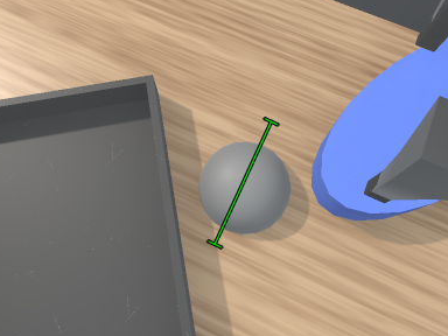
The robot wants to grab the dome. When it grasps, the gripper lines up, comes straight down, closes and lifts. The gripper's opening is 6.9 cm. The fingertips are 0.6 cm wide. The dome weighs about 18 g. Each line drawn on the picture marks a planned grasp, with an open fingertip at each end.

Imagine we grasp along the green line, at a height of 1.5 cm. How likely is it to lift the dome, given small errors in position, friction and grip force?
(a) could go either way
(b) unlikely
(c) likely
b
